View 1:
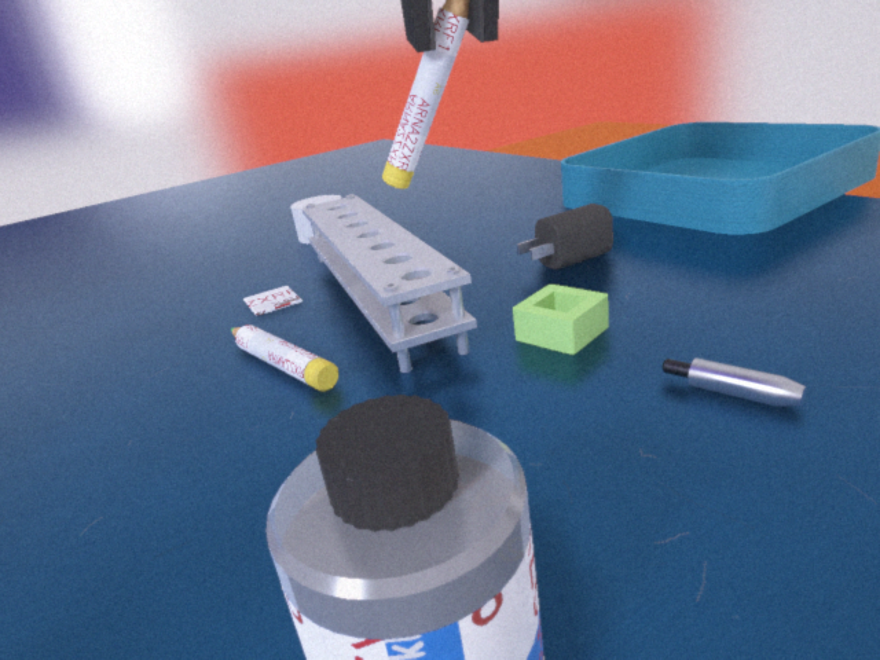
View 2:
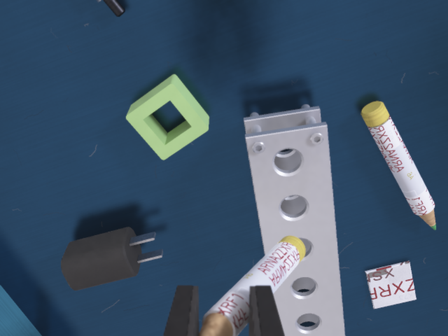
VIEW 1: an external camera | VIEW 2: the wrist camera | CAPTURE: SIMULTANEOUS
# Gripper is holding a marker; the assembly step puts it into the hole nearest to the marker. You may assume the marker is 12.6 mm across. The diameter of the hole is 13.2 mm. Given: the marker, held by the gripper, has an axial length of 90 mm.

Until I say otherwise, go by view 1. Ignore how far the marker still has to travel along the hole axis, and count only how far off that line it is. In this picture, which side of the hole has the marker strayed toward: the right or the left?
It has strayed toward the right.

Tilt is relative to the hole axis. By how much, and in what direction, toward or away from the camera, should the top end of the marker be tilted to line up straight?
9° away from the camera

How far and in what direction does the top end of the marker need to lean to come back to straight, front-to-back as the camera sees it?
9° away from the camera

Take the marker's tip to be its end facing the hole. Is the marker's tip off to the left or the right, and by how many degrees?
The left, 28°

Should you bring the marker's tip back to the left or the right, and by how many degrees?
The right, 28°

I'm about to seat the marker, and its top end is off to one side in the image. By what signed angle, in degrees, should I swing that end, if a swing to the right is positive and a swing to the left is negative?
-28°
